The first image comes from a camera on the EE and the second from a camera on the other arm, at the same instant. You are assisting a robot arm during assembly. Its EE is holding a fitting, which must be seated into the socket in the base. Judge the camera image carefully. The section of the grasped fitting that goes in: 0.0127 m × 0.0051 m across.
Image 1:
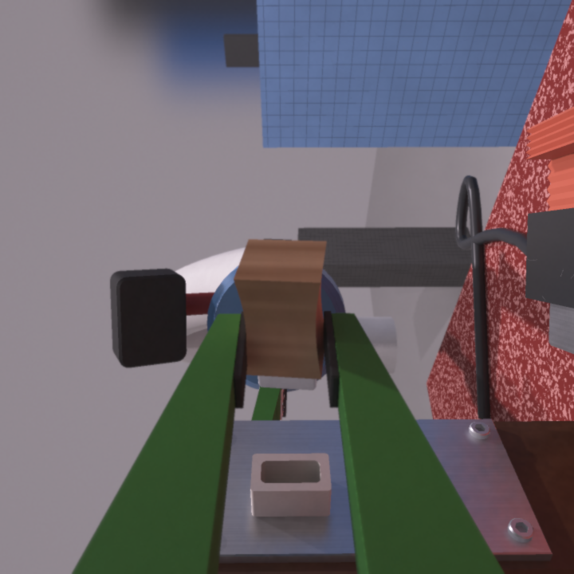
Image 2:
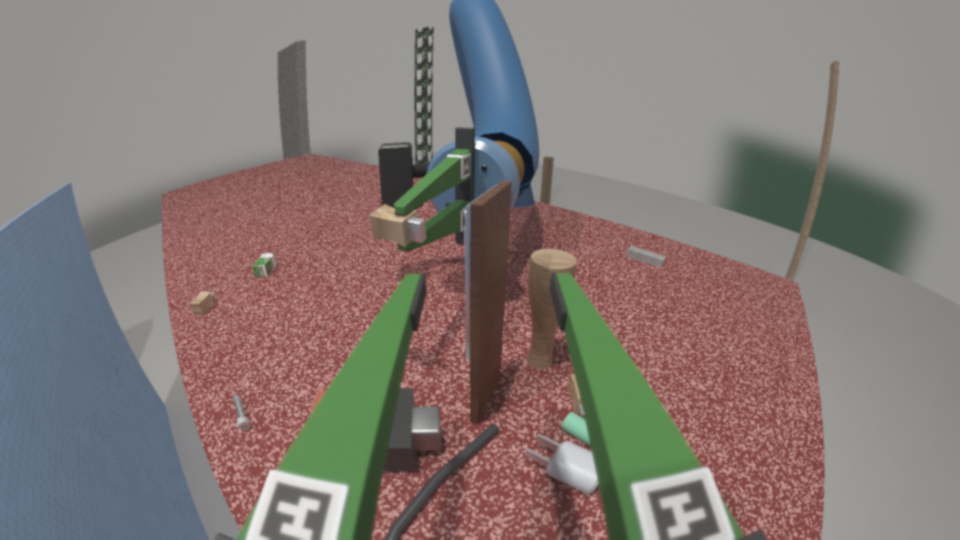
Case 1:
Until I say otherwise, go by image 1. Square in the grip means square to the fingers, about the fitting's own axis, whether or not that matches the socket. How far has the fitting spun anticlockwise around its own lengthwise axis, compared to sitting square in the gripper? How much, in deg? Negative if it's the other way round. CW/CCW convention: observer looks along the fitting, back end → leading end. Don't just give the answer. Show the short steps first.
Across its leading end, its midline runs from (261, 379) to (315, 382)
Square in the fingers, that would run from (261, 381) to (315, 380)
So it's rolled about 8° clockwise
So: -8
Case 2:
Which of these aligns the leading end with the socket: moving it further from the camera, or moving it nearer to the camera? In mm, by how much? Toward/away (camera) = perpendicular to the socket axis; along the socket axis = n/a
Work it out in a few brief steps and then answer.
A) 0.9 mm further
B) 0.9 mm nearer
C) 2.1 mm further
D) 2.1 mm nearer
Image 1: leading end at (288, 381), socket at (290, 471)
Image 2: leading end at (422, 231), socket at (468, 237)
Let g be the gap along the axis, d the offset away from image 1's camera, and s the offset to the right in image 1
s ≈ -0.5 mm
In image 1 it looks 19.1 mm out along the axis: 0.66 g + 0.75 d = 19.1
In image 2 it looks 25.7 mm out along the axis: 0.94 g + 0.31 d - 0.14 s = 25.7
Solving: g = 26.6 mm, d = 2.1 mm
So: D
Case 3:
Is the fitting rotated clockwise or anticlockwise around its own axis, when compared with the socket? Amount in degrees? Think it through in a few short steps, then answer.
Across its leading end, its midline runs from (261, 379) to (315, 382)
Matched to the socket, that would run from (261, 381) to (315, 380)
So it's rolled about 8° clockwise
So: 8 degrees clockwise
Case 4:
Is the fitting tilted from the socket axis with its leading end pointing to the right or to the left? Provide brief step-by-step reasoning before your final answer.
Leading end at (288, 381)
30 mm back along its center line: (282, 265)
If it were straight, that would be at (288, 260)
The difference has a component of 5.5 px to the left
At about 5.19 px/mm, that's 5.5 / 5.19 = 1.1 mm
Its back end leans asin(1.1 / 30) = 2° that way, so its leading end points to the right
So: Right
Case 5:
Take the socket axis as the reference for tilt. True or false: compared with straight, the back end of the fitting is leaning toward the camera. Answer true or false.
true
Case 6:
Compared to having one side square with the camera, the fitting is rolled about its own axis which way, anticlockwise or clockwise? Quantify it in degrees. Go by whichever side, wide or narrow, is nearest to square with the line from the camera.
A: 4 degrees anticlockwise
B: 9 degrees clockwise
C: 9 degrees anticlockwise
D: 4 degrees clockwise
B
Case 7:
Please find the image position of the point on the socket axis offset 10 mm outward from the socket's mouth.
(290, 441)
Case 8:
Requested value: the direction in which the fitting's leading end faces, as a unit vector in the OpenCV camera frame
[0.04, 0.83, 0.56]
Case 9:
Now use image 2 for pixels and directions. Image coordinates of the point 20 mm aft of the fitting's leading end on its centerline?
(394, 224)
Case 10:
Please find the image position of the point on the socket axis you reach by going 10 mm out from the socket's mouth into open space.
(451, 235)
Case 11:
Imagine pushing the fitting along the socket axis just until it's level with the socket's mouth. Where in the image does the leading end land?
(467, 238)
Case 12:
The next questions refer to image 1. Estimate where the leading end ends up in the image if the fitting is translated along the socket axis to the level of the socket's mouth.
(288, 464)
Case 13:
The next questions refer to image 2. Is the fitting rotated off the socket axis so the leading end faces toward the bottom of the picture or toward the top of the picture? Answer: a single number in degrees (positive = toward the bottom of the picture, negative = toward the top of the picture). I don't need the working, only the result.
3
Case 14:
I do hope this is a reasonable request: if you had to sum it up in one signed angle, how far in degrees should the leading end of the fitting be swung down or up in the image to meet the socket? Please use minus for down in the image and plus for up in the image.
+3°
